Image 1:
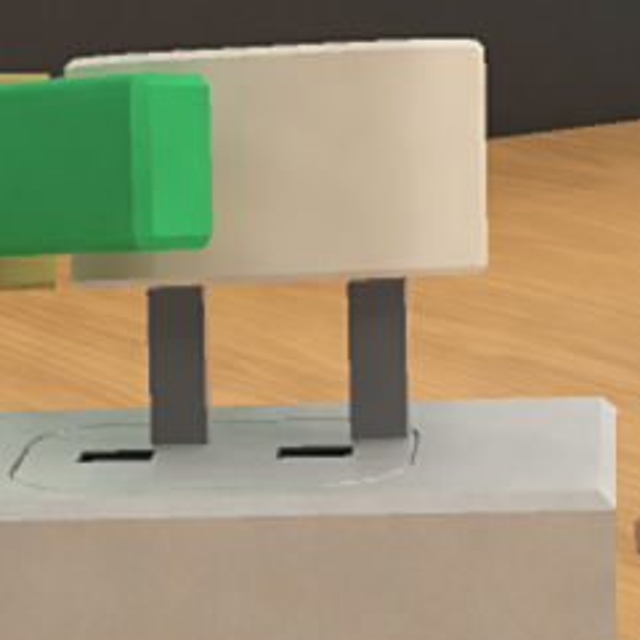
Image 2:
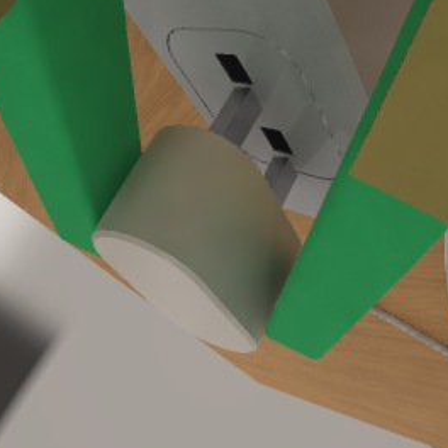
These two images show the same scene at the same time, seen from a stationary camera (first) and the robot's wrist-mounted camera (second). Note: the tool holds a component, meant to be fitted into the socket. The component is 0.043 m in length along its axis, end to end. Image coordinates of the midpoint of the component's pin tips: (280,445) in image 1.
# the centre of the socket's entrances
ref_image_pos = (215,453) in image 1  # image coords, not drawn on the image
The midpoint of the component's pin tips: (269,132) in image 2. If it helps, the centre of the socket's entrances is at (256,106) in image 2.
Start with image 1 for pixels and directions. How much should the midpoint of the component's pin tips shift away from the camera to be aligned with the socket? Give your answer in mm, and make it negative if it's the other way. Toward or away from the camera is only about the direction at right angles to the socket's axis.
0
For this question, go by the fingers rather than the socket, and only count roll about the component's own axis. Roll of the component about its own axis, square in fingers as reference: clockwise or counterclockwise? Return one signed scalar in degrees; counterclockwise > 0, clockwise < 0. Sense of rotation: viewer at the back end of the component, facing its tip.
30.8
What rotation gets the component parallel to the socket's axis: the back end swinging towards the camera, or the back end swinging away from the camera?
Towards
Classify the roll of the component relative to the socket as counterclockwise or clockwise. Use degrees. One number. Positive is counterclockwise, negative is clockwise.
-1.8
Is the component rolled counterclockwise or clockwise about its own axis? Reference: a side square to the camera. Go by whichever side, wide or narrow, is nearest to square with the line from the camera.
Clockwise
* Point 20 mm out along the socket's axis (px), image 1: (209,276)
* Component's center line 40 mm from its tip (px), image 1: (272,81)
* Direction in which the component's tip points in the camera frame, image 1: [0.04, 0.99, 0.12]
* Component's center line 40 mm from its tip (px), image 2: (184,287)
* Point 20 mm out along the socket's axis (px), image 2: (203,177)
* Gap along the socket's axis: 1 mm
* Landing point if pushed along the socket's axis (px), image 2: (271,129)
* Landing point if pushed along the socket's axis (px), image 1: (280,451)
